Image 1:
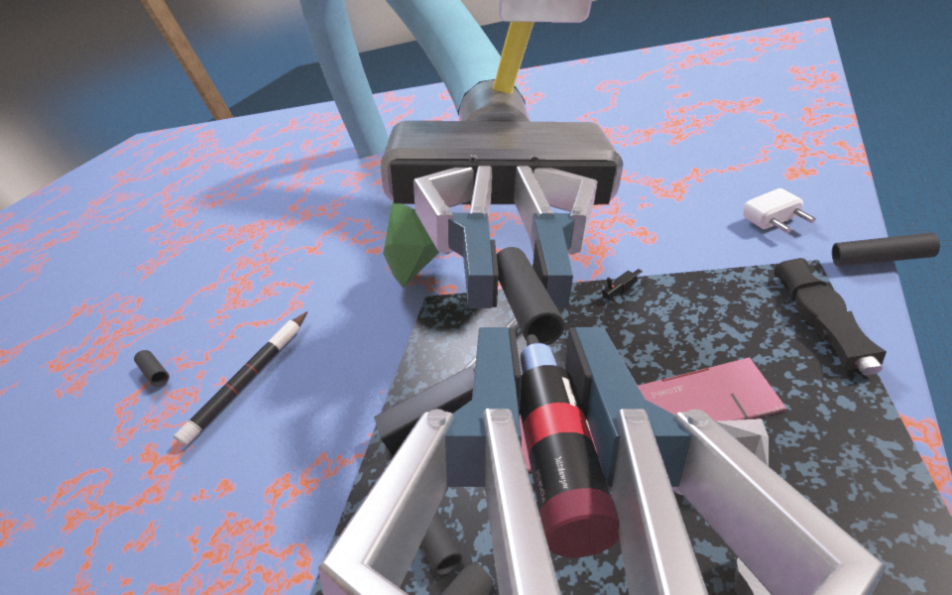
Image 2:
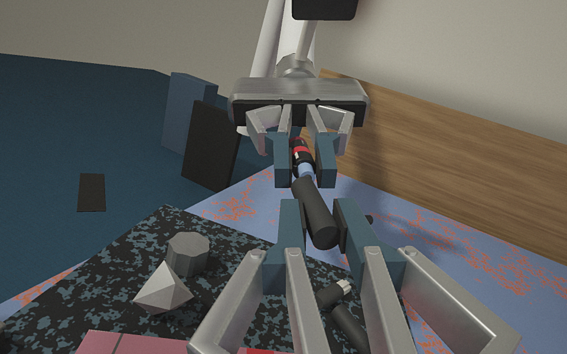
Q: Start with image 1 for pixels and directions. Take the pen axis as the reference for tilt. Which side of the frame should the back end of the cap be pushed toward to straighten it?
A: Right
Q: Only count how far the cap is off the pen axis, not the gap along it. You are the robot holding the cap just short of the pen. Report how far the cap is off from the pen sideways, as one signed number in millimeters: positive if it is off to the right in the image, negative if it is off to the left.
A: +5.1 mm
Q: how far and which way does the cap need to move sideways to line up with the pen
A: 5.1 mm left
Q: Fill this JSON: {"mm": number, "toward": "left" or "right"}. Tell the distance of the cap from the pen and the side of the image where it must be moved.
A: {"mm": 5.1, "toward": "left"}
